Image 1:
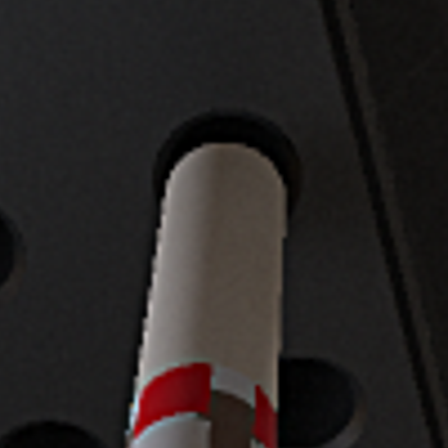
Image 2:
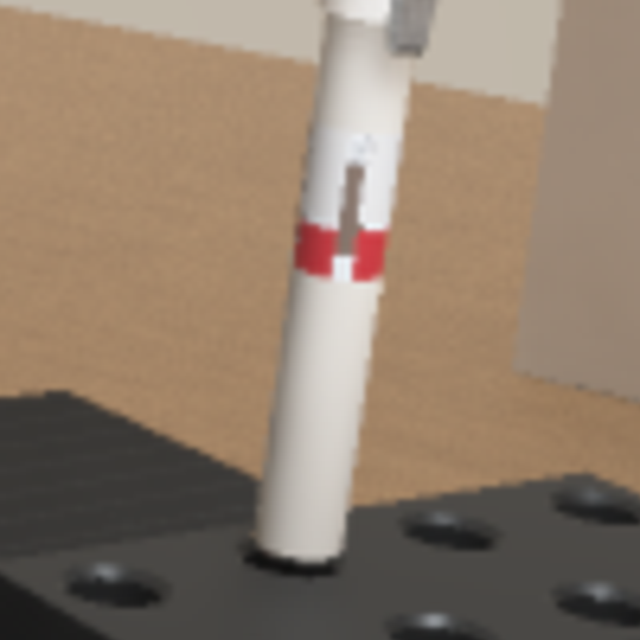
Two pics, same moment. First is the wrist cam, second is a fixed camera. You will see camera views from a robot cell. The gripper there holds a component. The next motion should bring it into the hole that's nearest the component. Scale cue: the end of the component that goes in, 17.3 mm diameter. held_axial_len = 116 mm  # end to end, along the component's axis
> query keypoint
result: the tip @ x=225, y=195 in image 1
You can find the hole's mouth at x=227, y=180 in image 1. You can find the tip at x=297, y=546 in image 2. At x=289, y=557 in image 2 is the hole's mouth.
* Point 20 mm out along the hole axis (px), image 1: x=229, y=249
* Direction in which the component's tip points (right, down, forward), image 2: [-0.10, 0.96, 0.25]
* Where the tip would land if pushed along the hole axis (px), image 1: x=225, y=187
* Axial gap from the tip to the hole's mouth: 2 mm
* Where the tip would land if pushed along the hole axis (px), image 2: x=295, y=557
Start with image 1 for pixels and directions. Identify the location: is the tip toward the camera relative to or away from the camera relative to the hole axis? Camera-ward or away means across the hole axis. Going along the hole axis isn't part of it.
Away
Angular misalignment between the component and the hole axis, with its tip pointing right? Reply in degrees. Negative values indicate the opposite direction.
3
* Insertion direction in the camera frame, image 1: [0.01, -0.68, 0.74]
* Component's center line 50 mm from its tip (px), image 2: x=331, y=304
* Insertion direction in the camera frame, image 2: [-0.09, 0.98, 0.20]
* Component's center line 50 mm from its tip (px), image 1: x=206, y=389
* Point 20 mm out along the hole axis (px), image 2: x=301, y=460
